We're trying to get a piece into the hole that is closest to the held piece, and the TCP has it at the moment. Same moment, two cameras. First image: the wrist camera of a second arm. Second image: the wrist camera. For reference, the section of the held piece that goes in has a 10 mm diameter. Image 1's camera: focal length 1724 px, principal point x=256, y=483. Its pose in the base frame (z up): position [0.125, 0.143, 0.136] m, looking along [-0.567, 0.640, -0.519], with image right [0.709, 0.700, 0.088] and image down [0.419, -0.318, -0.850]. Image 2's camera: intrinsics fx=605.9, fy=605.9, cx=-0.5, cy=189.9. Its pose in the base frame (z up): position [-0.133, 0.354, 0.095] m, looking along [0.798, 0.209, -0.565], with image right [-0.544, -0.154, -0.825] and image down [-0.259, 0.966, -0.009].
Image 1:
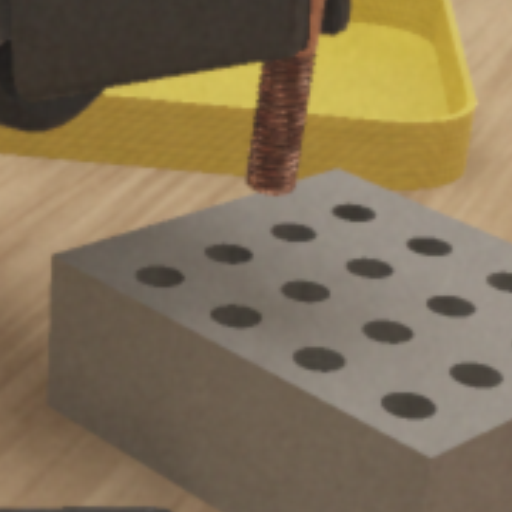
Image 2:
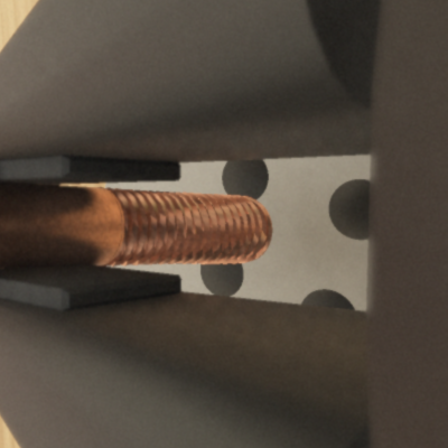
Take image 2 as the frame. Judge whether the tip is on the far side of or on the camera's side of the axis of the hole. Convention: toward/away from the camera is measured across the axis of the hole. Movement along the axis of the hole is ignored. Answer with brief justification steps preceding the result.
Image 2: tip at x=244, y=229, hole at x=359, y=209
Image 1: tip at x=270, y=184, hole at x=236, y=316
Let g be the gap along the axis, d the offset away from image 2's camera, and s the offset downward in image 2
s ≈ 2.5 mm
In image 2 it looks 14.7 mm out along the axis: 0.42 g + 0.91 d - 0.02 s = 14.7
In image 1 it looks 25.4 mm out along the axis: 0.9 g - 0.18 d + 0.4 s = 25.4
Solving: g = 27.8 mm, d = 3.4 mm
Final answer: Far side
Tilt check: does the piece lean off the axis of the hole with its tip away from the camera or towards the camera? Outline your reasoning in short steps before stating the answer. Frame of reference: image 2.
If it were straight, the piece would be seen about 34° from end-on
It's seen about 37° from end-on
Its tail end leans 37 - 34 = 3° away from the camera, so its tip points towards the camera
Final answer: Towards
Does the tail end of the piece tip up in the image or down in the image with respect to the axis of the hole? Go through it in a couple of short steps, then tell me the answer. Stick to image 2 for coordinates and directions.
Tip at x=244, y=229
30 mm back along its center line: x=83, y=226
If it were straight, that would be at x=94, y=236
The difference has a component of 10.2 px up in the image
At about 8.29 px/mm, that's 10.2 / 8.29 = 1.2 mm
Its tail end leans asin(1.2 / 30) = 2° that way, so its tip points down in the image
Final answer: Up
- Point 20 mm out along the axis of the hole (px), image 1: x=245, y=222
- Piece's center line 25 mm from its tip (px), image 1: x=288, y=59
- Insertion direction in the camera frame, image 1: [-0.09, 0.85, 0.52]
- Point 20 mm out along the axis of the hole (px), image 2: x=294, y=210
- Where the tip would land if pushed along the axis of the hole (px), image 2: x=340, y=225
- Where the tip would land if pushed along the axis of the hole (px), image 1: x=257, y=316
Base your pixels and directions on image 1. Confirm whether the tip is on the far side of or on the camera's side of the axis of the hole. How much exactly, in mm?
Far side, 1.0 mm
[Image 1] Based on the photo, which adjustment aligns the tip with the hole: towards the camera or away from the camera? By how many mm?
Towards, 1.0 mm
